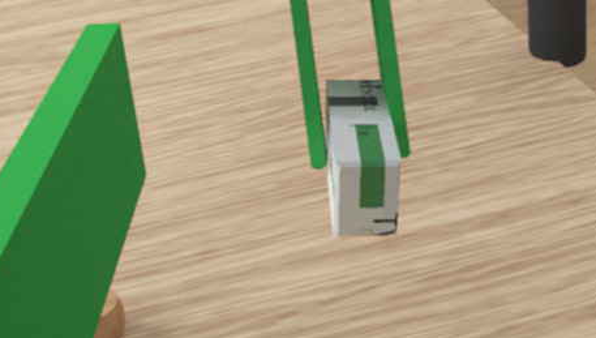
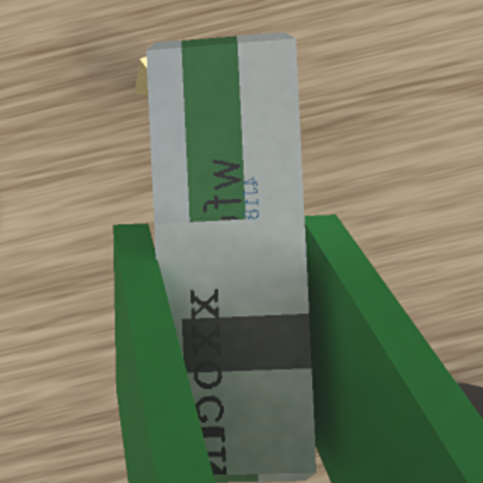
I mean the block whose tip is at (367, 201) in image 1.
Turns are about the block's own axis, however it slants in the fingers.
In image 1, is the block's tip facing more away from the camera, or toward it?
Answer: toward

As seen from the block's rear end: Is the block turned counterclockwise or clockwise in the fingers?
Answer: counterclockwise
